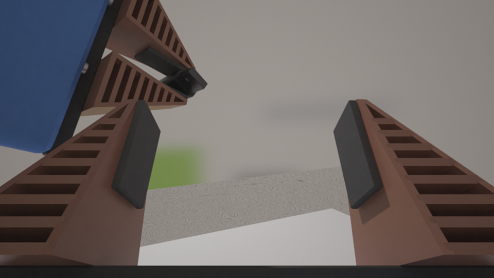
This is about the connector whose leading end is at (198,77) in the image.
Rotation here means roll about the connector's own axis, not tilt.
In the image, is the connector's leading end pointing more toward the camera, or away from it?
Toward

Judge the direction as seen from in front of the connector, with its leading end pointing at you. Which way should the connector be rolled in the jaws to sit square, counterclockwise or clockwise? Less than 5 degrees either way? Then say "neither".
Counterclockwise

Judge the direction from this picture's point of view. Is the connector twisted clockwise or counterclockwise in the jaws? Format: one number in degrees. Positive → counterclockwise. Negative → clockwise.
-22
